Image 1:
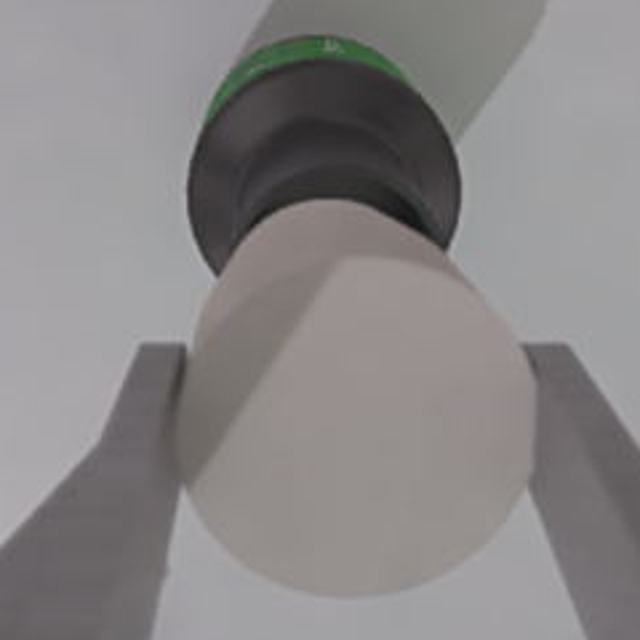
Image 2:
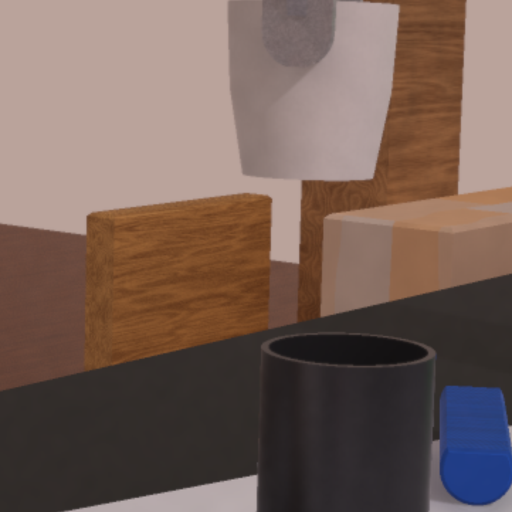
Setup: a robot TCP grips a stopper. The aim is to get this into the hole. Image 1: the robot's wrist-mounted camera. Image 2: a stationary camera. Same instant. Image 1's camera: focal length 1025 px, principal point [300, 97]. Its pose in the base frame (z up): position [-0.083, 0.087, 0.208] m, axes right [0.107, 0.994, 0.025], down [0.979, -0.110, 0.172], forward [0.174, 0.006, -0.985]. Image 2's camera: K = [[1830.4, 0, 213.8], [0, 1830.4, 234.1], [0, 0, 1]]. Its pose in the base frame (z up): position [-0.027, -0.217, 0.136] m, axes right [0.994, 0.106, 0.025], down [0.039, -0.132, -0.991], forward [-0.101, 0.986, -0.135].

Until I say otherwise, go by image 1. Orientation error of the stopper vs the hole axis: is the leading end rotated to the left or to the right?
Left
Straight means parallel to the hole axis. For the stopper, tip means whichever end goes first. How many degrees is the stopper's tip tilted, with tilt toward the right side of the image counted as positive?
-2°
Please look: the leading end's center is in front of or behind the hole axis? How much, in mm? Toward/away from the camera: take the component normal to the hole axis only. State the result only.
In front, 8 mm
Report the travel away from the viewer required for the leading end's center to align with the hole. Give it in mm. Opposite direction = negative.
8
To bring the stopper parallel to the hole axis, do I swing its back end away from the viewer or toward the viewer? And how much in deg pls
0°
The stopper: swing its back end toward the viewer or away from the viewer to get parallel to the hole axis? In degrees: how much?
0°
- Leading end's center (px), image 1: [326, 299]
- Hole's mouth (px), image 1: [338, 271]
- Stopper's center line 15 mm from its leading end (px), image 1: [341, 359]
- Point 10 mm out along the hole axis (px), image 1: [343, 298]
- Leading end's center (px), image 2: [307, 175]
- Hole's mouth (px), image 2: [348, 349]
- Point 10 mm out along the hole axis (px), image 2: [350, 291]
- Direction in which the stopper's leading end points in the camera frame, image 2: [-0.03, 1.00, 0.09]
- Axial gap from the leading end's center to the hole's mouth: 30 mm
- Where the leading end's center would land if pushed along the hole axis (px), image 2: [301, 349]
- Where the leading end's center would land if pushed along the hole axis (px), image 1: [315, 218]
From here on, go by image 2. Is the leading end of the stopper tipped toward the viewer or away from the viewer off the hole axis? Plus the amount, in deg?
Toward, 2°
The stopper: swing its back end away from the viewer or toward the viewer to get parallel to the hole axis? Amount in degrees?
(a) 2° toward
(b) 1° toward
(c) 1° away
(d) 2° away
a
